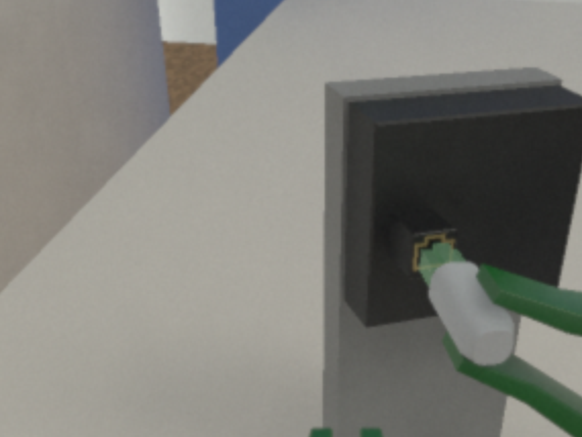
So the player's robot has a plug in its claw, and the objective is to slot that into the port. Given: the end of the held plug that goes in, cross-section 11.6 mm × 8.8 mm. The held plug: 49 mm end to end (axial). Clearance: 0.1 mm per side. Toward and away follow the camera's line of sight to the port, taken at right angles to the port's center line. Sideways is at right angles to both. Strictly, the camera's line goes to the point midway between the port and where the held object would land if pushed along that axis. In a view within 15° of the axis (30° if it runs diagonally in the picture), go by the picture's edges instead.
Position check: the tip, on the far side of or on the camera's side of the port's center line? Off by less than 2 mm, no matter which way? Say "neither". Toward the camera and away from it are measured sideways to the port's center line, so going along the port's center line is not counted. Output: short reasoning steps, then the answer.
Tip at (438, 259), port at (433, 254)
Gap along the axis ≈ 11.9 mm
Pushed straight in, it lands at (422, 244)
Its miss has a component of 15.6 px towards the camera
Scale that way ≈ 2.53 px/mm
Offset = 15.6 / 2.53 = 6.2 mm
Answer: camera's side

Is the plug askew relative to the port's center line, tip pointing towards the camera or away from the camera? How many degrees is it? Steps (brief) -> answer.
Tip at (438, 259)
30 mm back along its center line: (469, 310)
If it were straight, that would be at (482, 301)
The difference has a component of 3.1 px towards the camera
At about 2.66 px/mm, that's 3.1 / 2.66 = 1.2 mm
Its rear end leans asin(1.2 / 30) = 2° that way, so its tip points away from the camera
Answer: away, 2°

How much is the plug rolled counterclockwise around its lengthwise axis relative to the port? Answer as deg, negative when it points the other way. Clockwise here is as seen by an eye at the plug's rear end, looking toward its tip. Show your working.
Across its tip, its midline runs from (420, 259) to (455, 258)
Matched to the port, that would run from (420, 260) to (455, 257)
So it's rolled about 2° clockwise
Answer: -2
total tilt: 8°
